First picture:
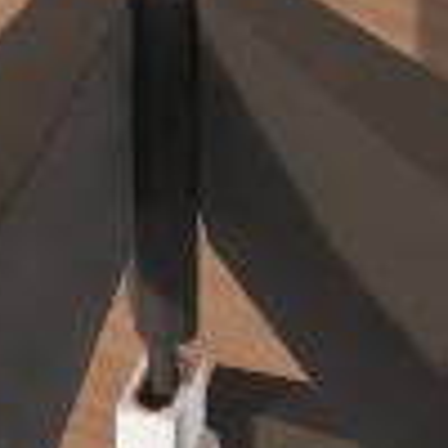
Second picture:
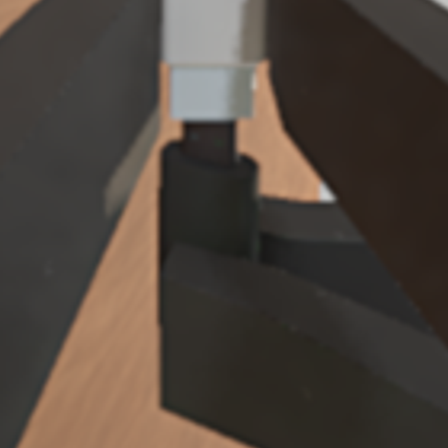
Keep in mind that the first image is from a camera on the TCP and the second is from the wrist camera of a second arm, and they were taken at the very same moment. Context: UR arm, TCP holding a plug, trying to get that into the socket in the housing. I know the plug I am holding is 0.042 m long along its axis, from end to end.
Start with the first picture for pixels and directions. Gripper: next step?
Twist the plug 23° clockwise, as seen from its rear end. Then slide it straight in.
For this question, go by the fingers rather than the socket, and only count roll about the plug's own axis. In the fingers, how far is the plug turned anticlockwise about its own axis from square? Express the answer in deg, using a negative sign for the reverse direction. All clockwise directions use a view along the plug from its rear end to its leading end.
2
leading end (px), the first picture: [161, 371]
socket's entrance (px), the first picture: [161, 381]
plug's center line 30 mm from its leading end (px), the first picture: [158, 85]
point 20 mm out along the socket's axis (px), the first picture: [163, 195]
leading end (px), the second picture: [210, 113]
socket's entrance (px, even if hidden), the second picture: [210, 106]
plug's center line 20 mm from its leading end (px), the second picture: [207, 234]
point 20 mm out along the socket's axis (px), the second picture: [207, 229]
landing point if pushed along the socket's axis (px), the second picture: [210, 106]
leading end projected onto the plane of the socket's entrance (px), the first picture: [161, 381]
